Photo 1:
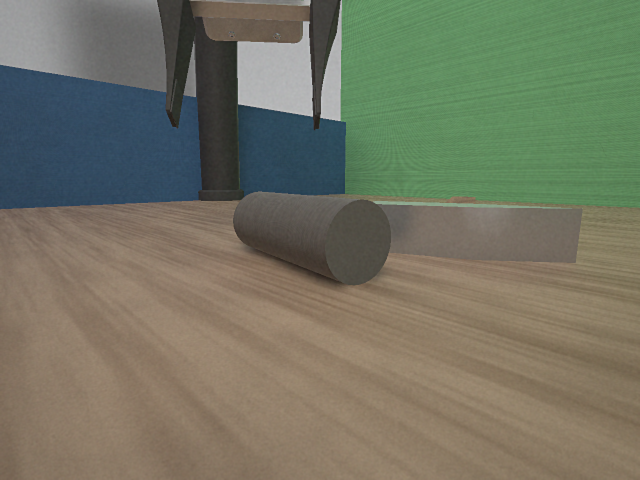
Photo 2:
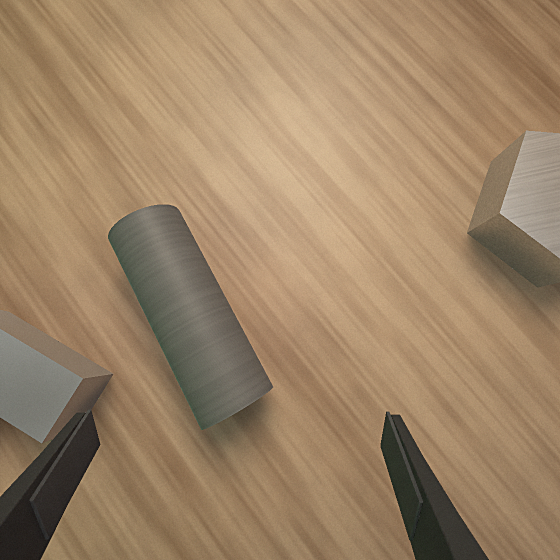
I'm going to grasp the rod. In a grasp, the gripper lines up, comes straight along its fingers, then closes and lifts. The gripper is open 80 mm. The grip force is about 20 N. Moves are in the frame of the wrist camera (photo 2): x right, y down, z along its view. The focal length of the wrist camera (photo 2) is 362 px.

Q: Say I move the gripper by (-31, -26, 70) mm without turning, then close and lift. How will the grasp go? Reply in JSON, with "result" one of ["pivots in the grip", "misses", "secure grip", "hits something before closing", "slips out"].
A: {"result": "secure grip"}

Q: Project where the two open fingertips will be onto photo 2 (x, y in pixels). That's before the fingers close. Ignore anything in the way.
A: (106, 311) and (275, 313)

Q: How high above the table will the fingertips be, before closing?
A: 11 mm
